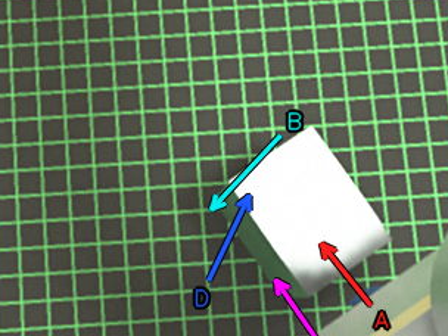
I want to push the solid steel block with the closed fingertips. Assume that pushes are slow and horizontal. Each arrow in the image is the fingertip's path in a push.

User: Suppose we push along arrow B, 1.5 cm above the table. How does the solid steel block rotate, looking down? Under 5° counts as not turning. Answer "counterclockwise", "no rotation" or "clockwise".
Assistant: counterclockwise
